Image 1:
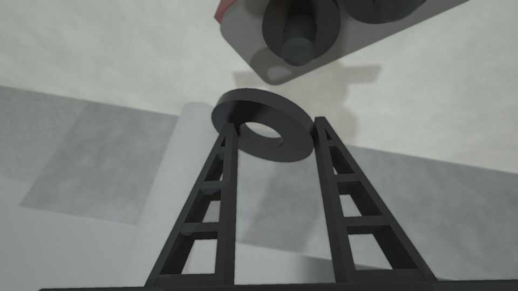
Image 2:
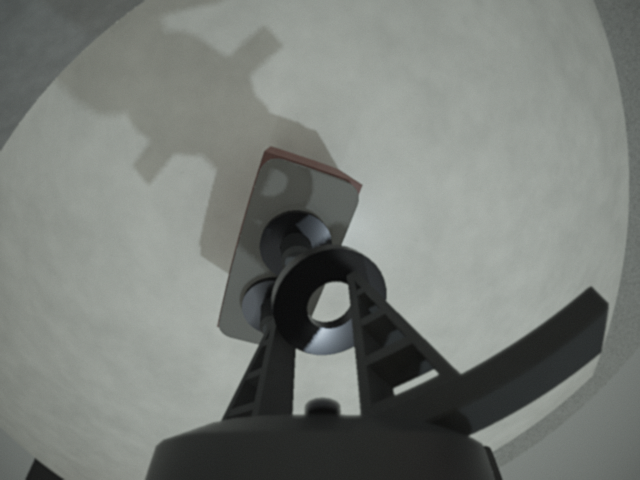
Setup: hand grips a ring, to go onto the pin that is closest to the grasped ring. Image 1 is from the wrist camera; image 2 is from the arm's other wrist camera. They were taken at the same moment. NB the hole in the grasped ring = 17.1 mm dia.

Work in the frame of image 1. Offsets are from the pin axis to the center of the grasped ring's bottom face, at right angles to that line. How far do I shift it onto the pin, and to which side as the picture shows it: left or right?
10.0 mm to the right
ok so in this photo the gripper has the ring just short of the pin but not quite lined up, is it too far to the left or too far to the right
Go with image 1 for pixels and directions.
too far to the left
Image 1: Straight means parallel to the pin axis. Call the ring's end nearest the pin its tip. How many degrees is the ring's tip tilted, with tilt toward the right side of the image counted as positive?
10°
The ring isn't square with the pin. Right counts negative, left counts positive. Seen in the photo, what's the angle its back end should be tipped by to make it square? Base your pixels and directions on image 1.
-10°
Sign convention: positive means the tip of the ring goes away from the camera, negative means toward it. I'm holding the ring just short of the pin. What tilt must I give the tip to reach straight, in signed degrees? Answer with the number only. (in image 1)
2
